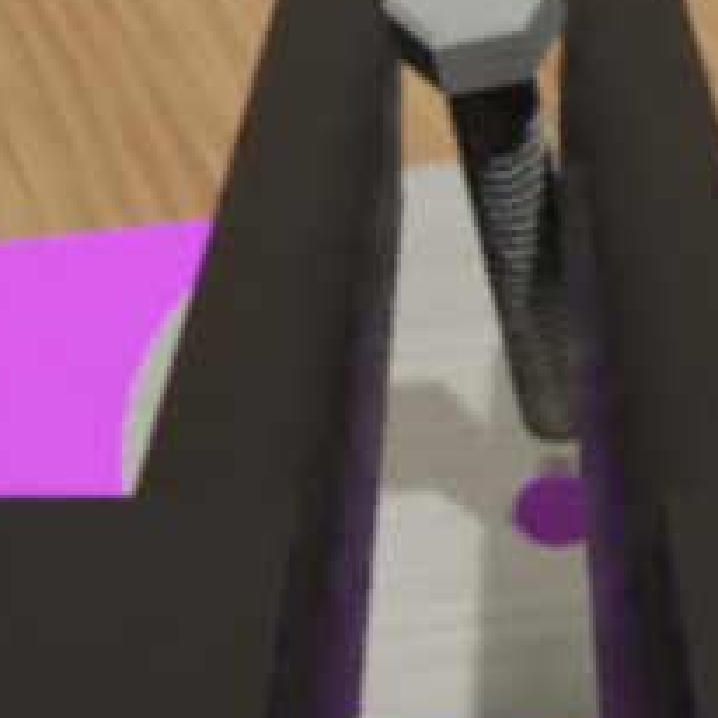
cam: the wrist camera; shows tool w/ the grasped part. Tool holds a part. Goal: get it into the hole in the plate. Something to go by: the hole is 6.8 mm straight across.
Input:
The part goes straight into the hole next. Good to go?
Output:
No. Tilt the part's tail end 6.9° to the right, pivoting on its tip. Move the part 0.5 mm to the left and 4.5 mm away from the viewer. Then push it straight in.

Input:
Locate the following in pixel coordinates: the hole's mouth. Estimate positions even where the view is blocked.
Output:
[558, 501]

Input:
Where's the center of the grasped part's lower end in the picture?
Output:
[562, 413]

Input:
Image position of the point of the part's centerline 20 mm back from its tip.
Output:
[518, 213]

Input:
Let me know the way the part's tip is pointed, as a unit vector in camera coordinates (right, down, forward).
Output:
[0.16, 0.77, 0.62]

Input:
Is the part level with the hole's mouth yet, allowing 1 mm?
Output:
no

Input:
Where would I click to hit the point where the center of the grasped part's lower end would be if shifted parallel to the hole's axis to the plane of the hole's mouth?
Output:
[567, 550]

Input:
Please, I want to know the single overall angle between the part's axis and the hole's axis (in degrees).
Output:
6.9

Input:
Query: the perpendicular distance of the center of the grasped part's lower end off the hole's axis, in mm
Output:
4.5
